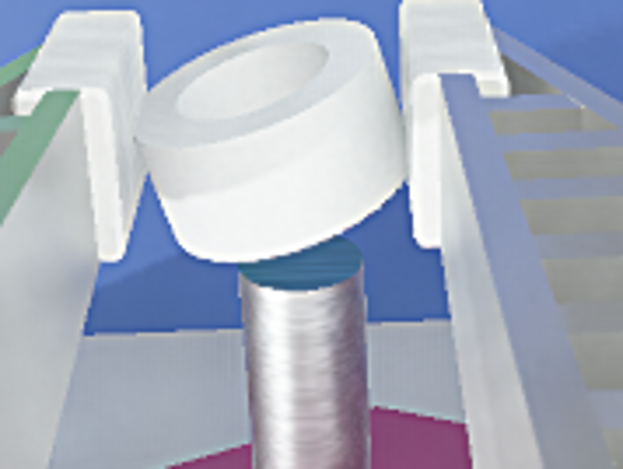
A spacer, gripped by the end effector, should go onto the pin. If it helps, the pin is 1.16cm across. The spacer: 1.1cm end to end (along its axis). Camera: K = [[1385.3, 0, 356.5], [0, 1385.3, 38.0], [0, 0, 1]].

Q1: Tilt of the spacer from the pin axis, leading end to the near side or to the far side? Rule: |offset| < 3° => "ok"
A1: ok
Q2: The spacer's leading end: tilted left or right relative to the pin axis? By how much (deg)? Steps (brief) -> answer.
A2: Leading end at (295, 189)
10 mm back along its center line: (254, 85)
If it were straight, that would be at (288, 78)
The difference has a component of 34.8 px left
At about 12.35 px/mm, that's 34.8 / 12.35 = 2.8 mm
Its tail end leans asin(2.8 / 10) = 16° that way, so its leading end points right
Final answer: Right, 16°
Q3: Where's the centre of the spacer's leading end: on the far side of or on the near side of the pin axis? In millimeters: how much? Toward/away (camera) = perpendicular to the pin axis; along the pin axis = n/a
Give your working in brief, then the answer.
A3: Leading end at (295, 189), pin at (300, 260)
Gap along the axis ≈ 11.6 mm
Pushed straight on, it lands at (301, 311)
Its miss has a component of 50.9 px to the near side
Scale that way ≈ 5.6 px/mm
Offset = 50.9 / 5.6 = 9.1 mm
Final answer: Near side, 9.1 mm
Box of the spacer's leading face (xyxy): [176, 125, 415, 263]
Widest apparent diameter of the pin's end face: 125 px
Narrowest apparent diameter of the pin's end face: 60 px
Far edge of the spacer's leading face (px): (291, 137)
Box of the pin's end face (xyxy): [238, 231, 362, 292]
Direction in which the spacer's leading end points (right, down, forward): [0.31, 0.88, 0.35]
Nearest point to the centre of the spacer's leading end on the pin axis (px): (294, 145)
